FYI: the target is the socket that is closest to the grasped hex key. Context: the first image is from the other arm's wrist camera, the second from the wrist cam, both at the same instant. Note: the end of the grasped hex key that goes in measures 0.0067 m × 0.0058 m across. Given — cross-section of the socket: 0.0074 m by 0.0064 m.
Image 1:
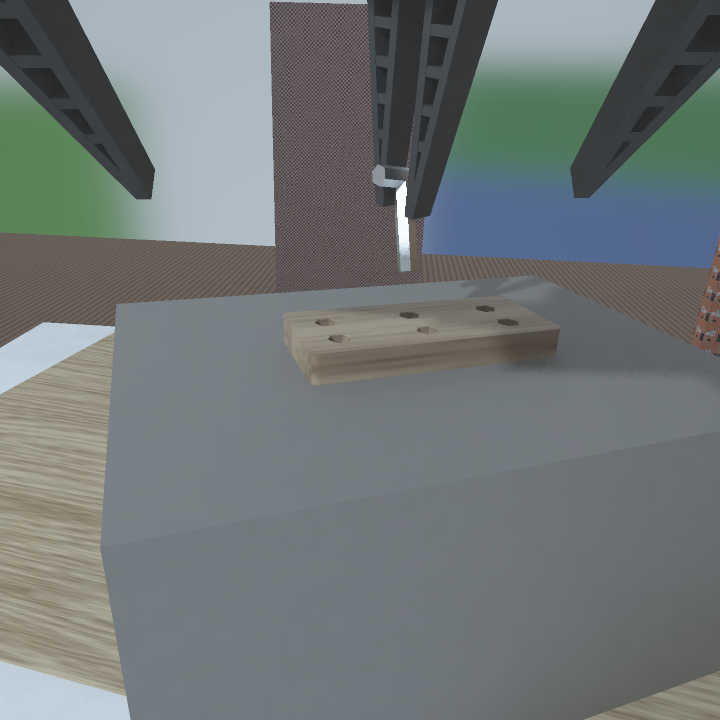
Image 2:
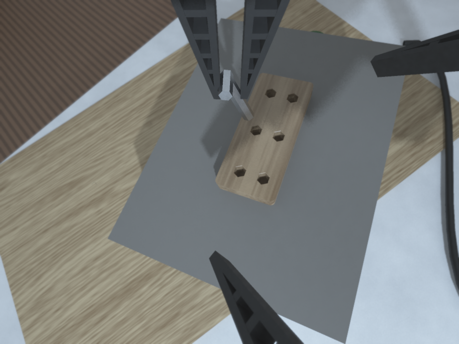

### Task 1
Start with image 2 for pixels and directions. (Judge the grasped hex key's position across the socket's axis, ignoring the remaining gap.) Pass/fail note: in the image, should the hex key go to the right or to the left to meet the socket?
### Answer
To the right

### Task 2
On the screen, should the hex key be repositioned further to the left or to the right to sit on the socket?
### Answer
It should be repositioned further to the right.

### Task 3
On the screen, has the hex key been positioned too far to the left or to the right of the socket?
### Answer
It has been positioned too far to the left.

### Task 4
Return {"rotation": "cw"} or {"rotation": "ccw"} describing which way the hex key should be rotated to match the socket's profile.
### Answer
{"rotation": "cw"}

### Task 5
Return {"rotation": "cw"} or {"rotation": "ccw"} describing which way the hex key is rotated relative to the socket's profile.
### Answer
{"rotation": "ccw"}

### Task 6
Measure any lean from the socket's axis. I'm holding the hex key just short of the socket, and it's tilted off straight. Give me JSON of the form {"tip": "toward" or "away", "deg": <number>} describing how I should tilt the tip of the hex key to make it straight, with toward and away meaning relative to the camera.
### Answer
{"tip": "away", "deg": 8}

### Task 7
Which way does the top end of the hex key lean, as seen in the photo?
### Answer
Left

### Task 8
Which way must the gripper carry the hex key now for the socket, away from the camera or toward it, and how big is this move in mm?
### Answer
Toward the camera, 1.7 mm.

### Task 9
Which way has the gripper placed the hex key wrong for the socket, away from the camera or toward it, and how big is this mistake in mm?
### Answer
Away from the camera, 1.7 mm.

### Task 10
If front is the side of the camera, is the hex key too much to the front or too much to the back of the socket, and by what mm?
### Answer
Too much to the back, 1.7 mm.
